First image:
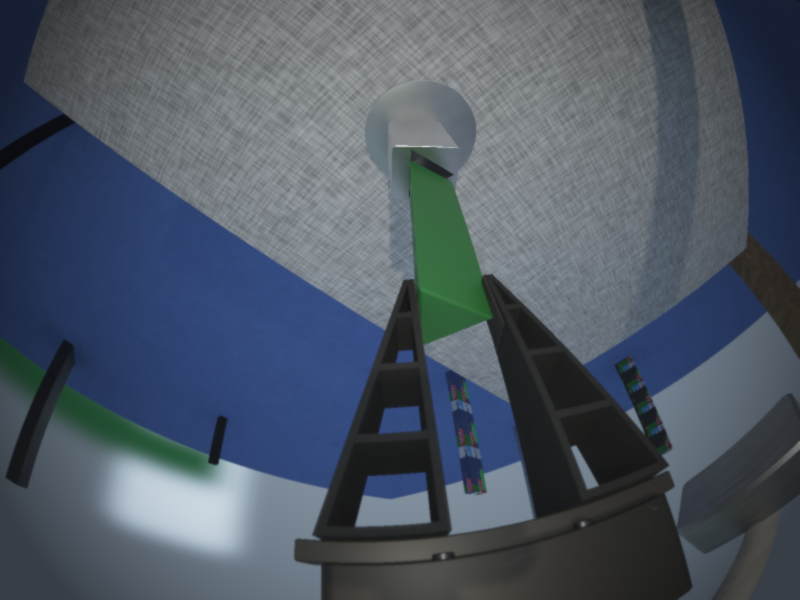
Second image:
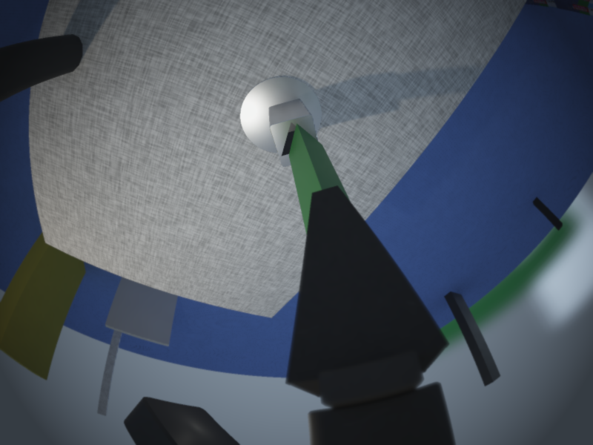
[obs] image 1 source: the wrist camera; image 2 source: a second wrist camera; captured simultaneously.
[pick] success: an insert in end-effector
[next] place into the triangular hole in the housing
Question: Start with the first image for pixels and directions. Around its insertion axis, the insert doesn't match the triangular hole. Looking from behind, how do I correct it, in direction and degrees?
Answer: Clockwise by 3°
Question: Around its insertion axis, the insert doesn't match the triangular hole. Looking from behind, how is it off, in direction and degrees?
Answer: Counter-clockwise by 3°
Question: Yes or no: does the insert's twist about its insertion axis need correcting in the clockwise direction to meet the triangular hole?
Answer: Yes
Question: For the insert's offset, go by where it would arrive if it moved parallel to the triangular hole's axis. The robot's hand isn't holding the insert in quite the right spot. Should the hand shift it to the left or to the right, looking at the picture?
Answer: It should shift it to the right.
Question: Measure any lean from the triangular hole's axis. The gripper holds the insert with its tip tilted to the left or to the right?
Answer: The tip is tilted to the right.
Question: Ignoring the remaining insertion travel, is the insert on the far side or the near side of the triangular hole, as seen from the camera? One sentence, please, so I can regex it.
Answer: It is on the far side.
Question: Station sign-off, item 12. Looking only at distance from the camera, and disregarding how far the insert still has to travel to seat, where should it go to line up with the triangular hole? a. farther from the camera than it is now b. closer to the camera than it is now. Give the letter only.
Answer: b
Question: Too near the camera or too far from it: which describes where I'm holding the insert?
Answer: Too far from it.
